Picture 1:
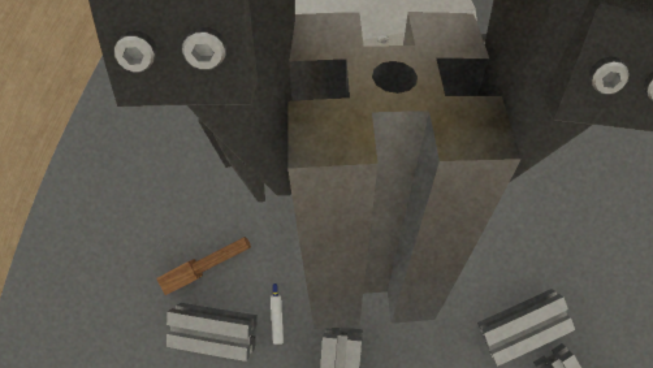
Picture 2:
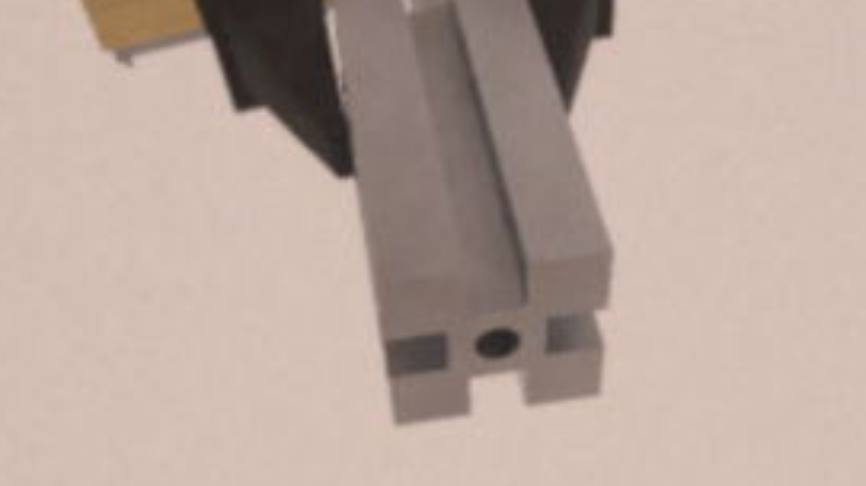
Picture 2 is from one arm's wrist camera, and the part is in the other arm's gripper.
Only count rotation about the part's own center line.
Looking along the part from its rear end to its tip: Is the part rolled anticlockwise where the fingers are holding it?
yes
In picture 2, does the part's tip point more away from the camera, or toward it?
toward
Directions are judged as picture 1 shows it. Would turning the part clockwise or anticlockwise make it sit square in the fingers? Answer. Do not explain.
clockwise
